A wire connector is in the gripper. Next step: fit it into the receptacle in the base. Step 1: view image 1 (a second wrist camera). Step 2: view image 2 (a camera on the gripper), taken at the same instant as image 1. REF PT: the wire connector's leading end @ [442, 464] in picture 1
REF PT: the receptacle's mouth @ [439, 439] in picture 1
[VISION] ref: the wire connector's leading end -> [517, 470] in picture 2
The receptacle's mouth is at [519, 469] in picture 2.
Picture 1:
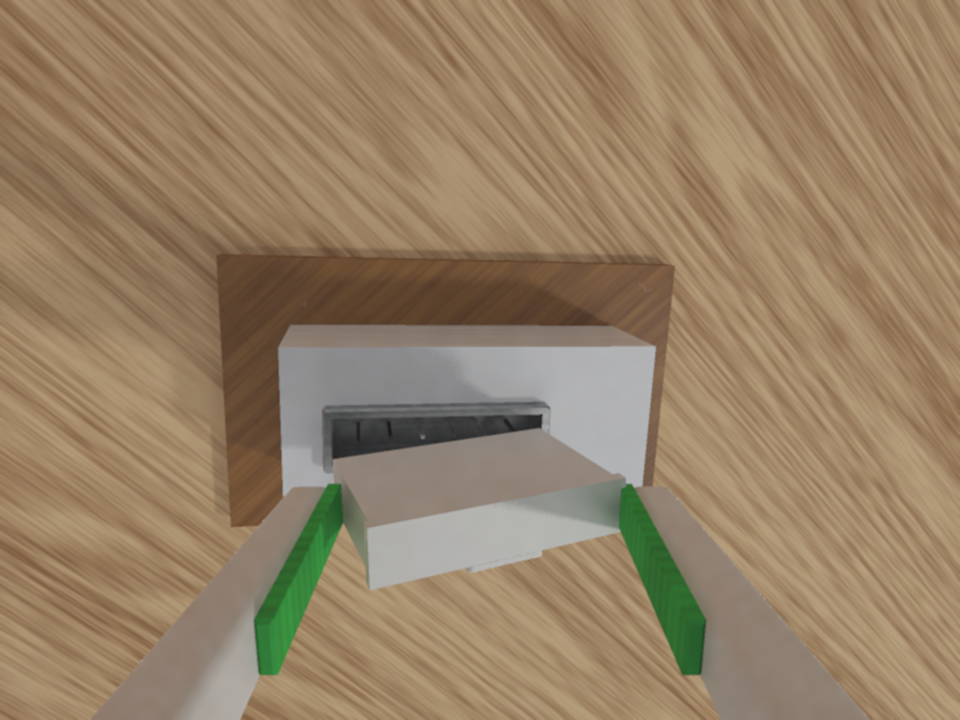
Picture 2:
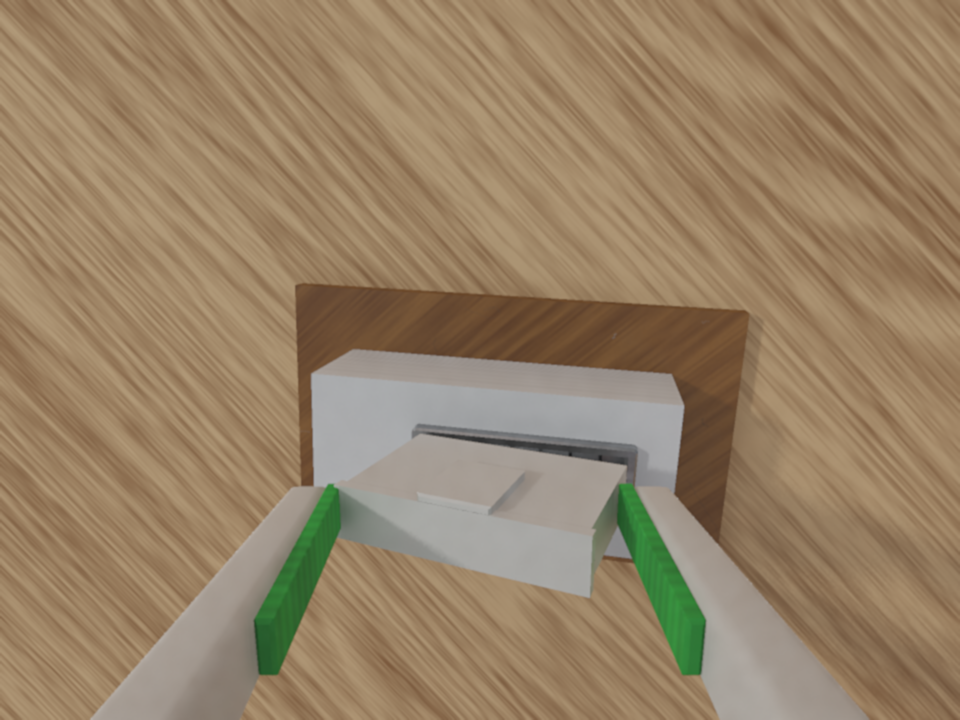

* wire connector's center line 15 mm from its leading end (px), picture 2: [484, 504]
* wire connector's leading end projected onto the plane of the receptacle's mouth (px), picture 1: [438, 452]
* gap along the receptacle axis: 6.3 mm
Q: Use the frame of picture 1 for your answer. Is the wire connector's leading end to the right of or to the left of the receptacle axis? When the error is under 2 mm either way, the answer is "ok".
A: ok
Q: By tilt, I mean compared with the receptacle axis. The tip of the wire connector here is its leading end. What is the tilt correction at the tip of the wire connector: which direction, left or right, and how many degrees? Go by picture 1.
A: Right, 13°
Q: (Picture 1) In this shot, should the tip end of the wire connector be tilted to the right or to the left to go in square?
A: It should be tilted to the right.
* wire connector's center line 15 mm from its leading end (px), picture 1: [475, 498]
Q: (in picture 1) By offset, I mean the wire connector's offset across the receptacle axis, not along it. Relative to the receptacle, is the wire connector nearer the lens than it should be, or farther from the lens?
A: Farther
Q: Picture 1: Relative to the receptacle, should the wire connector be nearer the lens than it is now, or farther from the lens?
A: Nearer
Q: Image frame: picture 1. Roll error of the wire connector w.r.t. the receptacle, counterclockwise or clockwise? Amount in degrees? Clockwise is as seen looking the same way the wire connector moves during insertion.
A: 2° counterclockwise
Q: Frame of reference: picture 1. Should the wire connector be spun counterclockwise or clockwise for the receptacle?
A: Clockwise
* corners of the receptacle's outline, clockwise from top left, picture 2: [419, 436], [628, 457], [624, 503], [418, 480]
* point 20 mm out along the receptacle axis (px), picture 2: [504, 517]
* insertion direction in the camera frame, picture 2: [0.18, -0.23, 0.96]
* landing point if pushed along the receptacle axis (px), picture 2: [521, 457]
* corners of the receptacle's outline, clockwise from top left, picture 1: [331, 418], [542, 414], [540, 458], [331, 466]
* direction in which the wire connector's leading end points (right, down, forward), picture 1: [-0.40, -0.21, 0.89]
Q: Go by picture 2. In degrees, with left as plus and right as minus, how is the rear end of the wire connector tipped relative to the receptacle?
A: +13°
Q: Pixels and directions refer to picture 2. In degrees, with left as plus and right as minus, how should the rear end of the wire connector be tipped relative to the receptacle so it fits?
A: -13°
